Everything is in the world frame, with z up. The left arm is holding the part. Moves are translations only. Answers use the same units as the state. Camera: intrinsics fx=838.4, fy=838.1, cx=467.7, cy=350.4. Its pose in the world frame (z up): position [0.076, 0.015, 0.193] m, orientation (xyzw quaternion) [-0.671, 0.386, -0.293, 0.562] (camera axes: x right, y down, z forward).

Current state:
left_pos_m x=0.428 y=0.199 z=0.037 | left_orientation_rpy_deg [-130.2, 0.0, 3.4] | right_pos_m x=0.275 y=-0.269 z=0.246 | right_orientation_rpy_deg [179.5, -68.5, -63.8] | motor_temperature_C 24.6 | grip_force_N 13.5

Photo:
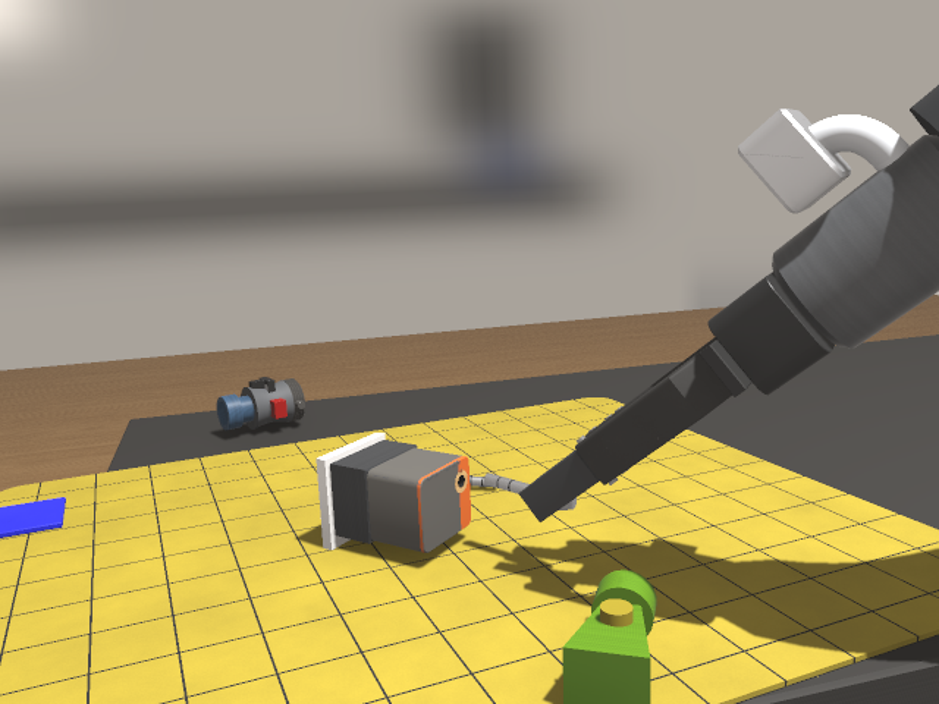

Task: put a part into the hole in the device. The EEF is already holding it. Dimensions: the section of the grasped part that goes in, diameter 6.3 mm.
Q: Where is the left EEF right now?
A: x=0.428 y=0.199 z=0.037
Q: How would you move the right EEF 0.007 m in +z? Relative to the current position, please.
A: x=0.000 y=0.000 z=0.007
